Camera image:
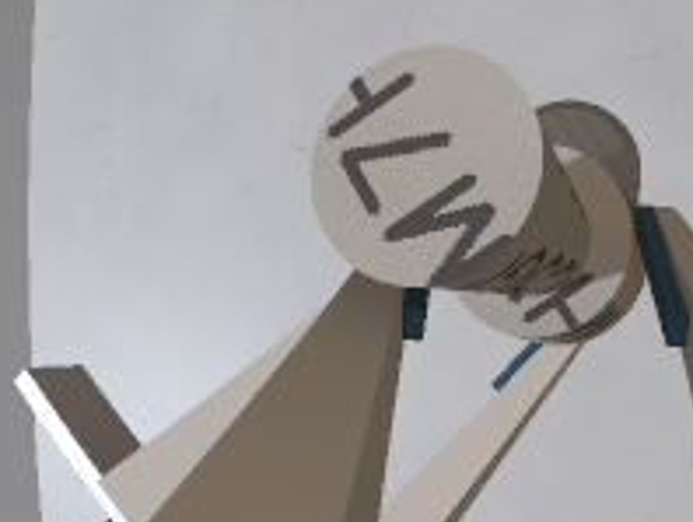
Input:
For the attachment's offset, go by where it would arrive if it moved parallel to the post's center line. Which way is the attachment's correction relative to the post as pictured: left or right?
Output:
Right
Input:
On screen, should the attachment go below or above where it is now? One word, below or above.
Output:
above
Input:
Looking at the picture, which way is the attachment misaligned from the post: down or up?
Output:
Down
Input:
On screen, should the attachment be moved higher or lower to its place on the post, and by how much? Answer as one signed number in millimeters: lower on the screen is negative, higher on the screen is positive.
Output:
+15 mm
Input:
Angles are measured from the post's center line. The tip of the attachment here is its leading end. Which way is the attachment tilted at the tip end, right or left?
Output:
Right
